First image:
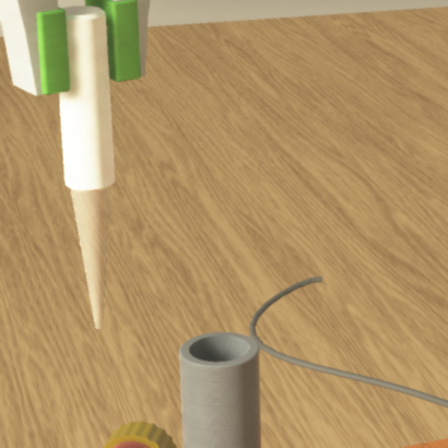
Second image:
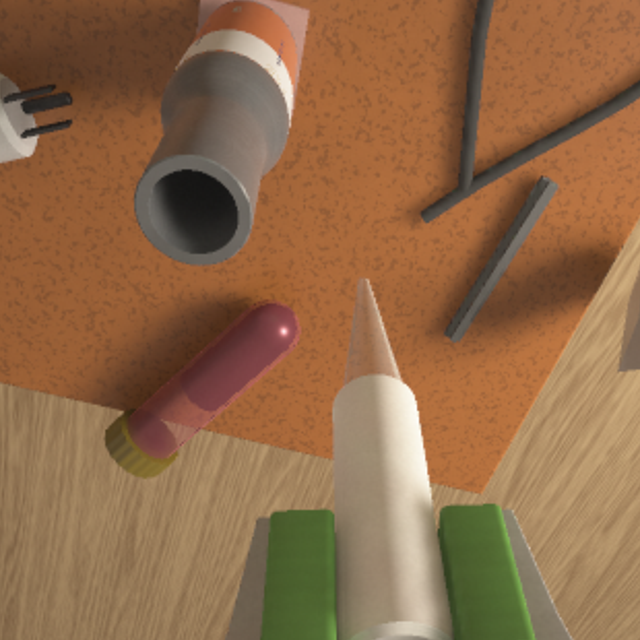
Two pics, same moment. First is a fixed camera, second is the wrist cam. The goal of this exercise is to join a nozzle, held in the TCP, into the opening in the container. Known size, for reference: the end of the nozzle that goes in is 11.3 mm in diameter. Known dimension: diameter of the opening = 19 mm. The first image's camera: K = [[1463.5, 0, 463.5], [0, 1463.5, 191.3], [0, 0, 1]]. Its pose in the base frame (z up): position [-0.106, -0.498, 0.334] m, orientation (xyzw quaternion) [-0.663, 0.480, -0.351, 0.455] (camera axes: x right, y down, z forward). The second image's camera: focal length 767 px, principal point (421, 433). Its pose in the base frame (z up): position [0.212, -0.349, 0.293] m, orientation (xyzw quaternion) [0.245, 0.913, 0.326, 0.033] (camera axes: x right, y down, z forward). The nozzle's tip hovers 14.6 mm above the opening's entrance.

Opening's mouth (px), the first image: (219, 348)
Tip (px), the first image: (99, 327)
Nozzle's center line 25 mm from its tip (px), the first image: (94, 250)
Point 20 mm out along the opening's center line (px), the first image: (217, 290)
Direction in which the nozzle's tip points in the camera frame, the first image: [-0.03, 0.94, 0.34]
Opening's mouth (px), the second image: (193, 213)
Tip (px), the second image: (363, 282)
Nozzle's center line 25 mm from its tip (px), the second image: (368, 342)
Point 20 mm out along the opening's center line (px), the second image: (180, 252)
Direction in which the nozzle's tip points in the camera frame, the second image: [-0.10, -0.61, 0.79]
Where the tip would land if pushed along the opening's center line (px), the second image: (360, 253)
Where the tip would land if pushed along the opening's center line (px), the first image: (102, 370)

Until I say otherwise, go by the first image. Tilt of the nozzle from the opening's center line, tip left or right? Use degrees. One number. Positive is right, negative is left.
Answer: 0

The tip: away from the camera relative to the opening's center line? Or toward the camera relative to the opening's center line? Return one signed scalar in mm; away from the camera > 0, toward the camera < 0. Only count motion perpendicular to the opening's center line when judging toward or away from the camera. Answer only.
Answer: -10

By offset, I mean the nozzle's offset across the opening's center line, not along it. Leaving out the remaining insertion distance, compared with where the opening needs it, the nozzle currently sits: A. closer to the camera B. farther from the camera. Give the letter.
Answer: A
